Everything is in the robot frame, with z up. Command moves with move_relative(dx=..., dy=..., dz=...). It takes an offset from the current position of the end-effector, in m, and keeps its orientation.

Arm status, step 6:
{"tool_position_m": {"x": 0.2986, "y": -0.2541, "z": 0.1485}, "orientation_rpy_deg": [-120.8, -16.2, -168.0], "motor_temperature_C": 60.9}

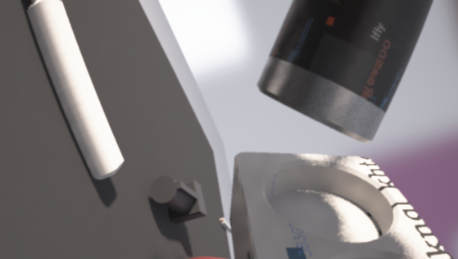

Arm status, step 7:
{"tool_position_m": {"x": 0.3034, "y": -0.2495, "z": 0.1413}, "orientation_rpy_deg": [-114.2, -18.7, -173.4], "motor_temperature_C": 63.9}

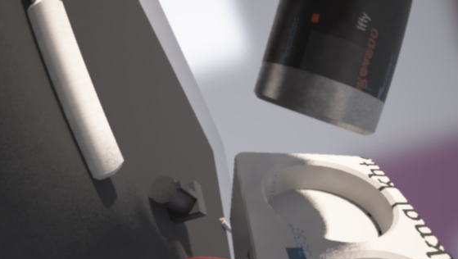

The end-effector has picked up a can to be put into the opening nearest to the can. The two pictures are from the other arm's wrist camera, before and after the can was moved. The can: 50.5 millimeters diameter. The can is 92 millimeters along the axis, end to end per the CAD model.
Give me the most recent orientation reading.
[-114.2, -18.7, -173.4]
